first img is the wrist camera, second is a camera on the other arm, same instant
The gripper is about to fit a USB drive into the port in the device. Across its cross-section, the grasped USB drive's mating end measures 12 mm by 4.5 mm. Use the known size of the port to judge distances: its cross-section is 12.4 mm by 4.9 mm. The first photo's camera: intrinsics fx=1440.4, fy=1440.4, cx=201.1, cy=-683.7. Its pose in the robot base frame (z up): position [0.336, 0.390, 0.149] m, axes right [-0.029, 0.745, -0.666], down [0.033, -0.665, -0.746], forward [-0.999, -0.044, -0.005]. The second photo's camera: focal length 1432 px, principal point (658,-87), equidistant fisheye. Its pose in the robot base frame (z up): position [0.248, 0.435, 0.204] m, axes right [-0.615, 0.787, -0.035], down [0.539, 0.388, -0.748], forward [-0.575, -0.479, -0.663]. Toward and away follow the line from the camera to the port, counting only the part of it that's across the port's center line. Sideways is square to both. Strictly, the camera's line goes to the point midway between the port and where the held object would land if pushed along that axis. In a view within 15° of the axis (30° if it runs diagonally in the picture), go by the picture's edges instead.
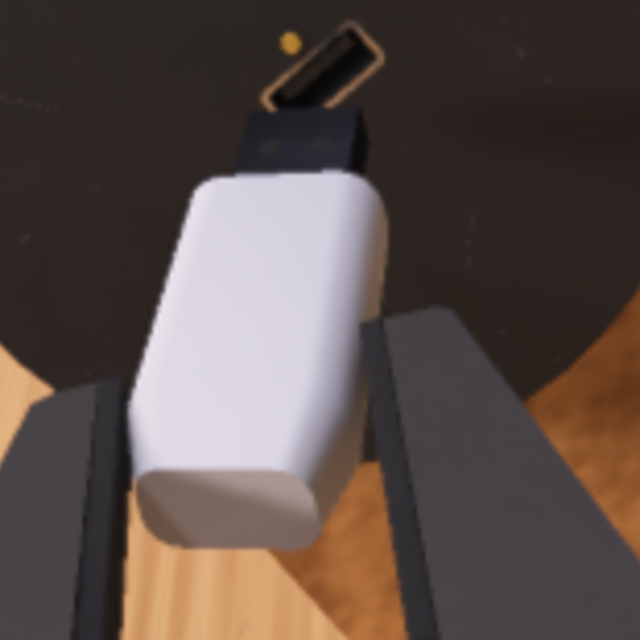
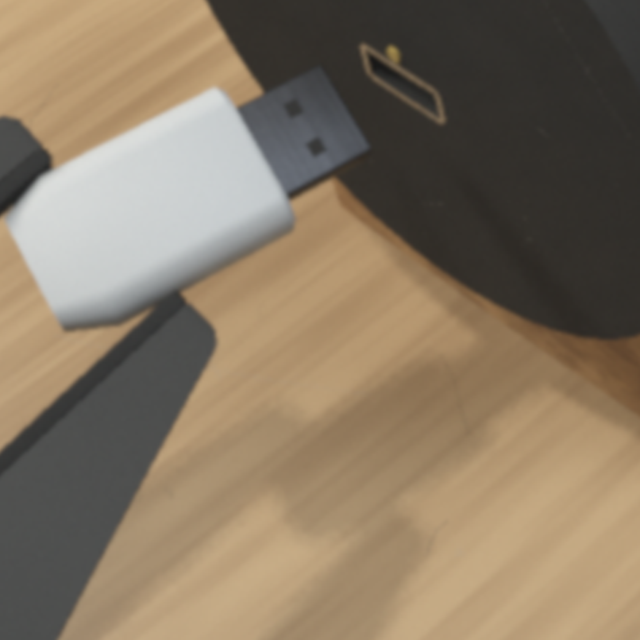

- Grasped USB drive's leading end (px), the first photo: (309,126)
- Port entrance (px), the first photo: (323,77)
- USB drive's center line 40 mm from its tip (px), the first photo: (230,489)
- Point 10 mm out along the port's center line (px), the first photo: (328,132)
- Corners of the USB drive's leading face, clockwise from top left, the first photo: (249,110), (360,103), (370,143), (258,149)
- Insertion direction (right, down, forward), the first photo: [0.03, -0.03, 1.00]
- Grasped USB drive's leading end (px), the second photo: (344,111)
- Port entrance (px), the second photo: (402,83)
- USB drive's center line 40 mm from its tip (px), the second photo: (46,269)
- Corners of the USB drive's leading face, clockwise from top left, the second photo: (321,62), (372,148), (368,159), (318,75)
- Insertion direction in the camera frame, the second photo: [0.62, -0.54, 0.58]
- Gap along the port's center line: 7.7 mm
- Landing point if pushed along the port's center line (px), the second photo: (390,72)
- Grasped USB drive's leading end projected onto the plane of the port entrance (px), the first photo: (305,84)
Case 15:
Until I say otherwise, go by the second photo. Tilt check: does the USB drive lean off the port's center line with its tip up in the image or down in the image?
Down
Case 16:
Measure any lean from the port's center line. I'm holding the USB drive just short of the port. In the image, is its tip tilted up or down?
Down
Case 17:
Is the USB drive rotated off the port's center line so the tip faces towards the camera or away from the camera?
Towards
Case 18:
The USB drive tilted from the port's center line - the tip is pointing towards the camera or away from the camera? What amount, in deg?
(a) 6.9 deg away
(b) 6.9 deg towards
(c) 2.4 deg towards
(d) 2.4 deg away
b
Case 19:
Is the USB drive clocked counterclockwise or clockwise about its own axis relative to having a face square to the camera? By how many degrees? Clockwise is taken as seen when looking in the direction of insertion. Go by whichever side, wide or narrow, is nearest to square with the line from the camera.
Counterclockwise, 12.7 deg
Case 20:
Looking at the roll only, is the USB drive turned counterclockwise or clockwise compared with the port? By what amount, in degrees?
Clockwise, 29.1 deg
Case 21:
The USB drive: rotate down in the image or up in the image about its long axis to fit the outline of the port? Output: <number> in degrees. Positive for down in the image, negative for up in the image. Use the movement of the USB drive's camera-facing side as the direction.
-29.1
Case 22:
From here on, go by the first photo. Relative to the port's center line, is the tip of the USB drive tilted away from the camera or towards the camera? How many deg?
Towards, 6.6 deg
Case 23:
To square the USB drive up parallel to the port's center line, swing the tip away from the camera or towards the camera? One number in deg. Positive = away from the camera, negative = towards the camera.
+6.6
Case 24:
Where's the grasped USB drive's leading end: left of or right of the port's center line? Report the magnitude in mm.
Left, 1.9 mm
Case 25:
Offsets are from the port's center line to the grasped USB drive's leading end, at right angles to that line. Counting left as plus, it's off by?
1.9 mm
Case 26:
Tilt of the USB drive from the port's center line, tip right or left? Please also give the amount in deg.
Right, 11.9 deg
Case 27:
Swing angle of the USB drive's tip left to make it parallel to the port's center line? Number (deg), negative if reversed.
+11.9
